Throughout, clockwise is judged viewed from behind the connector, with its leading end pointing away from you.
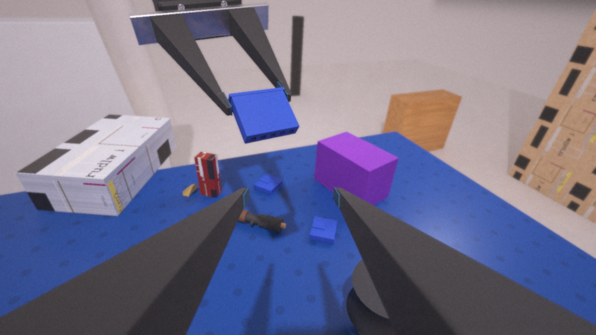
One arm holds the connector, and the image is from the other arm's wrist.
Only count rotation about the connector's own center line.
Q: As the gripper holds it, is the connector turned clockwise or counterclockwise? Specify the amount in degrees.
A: 5° counterclockwise

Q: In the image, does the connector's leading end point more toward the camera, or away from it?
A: Toward

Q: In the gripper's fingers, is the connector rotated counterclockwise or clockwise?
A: Counterclockwise
